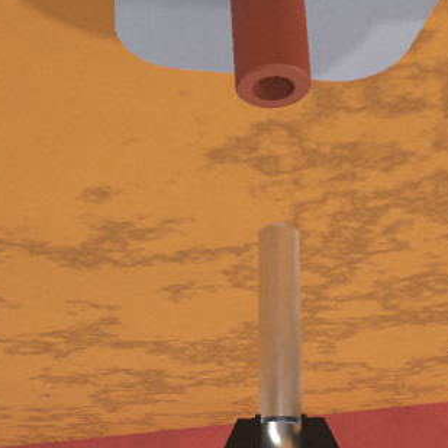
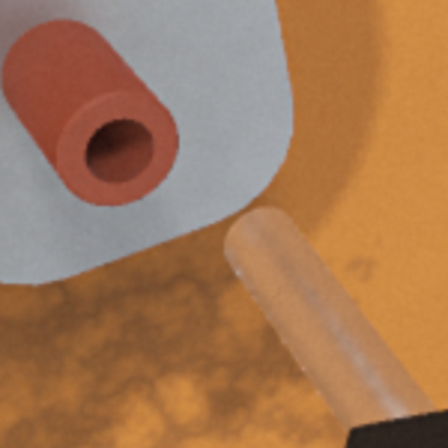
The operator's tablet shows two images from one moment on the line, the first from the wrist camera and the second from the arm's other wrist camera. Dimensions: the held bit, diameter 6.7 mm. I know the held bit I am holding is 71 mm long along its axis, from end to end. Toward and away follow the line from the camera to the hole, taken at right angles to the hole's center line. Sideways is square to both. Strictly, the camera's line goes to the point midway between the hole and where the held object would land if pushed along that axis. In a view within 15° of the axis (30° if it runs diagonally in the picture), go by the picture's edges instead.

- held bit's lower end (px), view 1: [278, 230]
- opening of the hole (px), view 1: [273, 88]
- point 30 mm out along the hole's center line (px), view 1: [285, 262]
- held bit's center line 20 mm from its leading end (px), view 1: [279, 349]
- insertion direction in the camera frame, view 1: [-0.07, -0.97, 0.24]
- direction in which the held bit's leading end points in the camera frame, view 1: [-0.01, -0.96, 0.28]
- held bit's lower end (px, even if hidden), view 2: [256, 235]
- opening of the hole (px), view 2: [120, 151]
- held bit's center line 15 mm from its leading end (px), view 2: [325, 331]
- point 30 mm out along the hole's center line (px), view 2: [237, 300]
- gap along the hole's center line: 23 mm
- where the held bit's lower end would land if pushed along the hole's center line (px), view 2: [166, 131]
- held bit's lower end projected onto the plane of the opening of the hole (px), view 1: [269, 105]

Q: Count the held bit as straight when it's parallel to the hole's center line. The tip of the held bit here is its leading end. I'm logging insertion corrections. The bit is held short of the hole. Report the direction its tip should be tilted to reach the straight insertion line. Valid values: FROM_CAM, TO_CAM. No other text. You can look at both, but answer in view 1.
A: TO_CAM

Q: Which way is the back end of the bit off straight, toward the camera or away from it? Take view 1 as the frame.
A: Toward the camera, by 3°.

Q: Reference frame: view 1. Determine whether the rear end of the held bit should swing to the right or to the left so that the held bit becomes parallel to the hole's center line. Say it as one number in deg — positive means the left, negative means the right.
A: -3

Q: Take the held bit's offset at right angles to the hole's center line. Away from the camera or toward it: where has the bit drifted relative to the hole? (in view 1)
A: Away from it

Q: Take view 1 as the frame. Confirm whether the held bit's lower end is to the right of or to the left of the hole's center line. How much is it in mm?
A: 1 mm left

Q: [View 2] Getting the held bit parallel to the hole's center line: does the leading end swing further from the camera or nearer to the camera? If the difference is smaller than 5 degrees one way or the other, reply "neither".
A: neither

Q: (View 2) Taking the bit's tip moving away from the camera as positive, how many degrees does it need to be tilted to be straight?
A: 3°
